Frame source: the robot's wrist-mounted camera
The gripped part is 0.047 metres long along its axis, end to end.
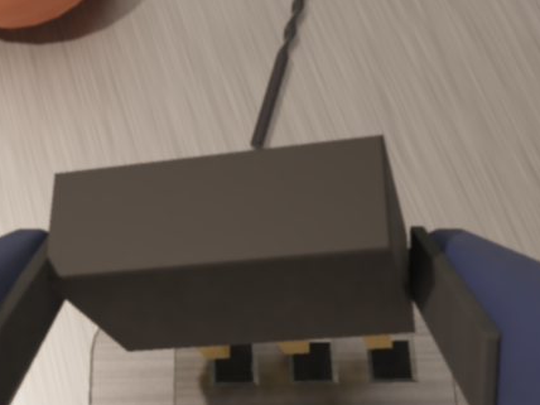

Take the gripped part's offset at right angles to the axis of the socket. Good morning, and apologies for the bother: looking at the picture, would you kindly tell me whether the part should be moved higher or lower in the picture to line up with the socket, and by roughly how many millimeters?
Lower, by 1 mm

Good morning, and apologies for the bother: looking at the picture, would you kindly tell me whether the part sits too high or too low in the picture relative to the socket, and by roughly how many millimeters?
Too high, by 1 mm

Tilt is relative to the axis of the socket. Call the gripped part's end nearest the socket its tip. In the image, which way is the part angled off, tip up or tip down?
Tip down

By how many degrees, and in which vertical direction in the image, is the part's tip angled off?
2.8° down

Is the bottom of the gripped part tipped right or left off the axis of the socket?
Right

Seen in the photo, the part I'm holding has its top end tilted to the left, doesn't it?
Yes

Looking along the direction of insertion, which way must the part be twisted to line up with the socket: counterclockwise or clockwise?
counterclockwise

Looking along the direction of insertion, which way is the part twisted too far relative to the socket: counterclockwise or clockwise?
clockwise

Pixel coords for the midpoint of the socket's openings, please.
(312, 360)

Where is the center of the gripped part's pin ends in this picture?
(296, 341)

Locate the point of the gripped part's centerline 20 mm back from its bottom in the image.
(266, 295)

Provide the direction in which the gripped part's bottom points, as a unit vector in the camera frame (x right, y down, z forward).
[0.27, 0.46, 0.85]

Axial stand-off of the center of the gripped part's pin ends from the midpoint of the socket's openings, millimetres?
Can't tell exactly when looking along the axis: roughly 0 to 9 mm. A look from the side would help.

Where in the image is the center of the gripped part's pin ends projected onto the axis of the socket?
(315, 350)

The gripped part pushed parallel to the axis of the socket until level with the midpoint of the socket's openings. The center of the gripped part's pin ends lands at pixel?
(294, 350)

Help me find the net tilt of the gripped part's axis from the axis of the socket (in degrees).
14.4 degrees
